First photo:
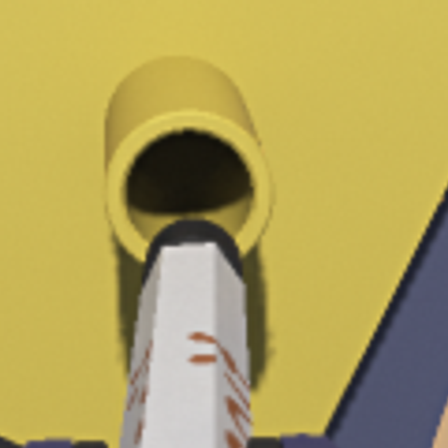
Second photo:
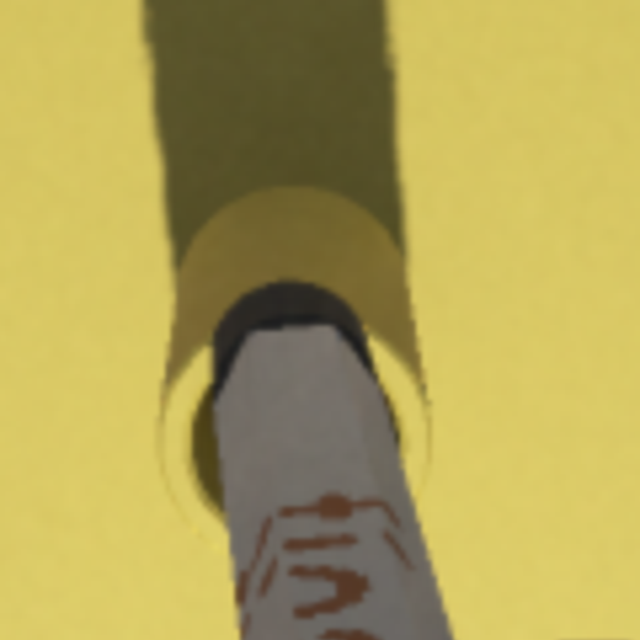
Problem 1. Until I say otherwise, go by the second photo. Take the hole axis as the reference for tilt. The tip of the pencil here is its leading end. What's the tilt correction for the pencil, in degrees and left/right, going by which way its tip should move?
3° right
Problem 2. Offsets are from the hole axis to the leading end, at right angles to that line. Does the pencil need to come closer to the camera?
No.
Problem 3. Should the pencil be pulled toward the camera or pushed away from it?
pushed
